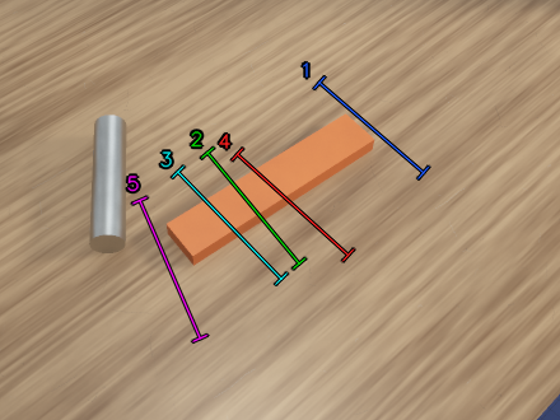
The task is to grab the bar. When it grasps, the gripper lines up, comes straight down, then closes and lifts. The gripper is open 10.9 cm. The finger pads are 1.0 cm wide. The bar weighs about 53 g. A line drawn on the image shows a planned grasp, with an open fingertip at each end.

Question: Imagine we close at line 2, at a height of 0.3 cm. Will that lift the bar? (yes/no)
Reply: yes
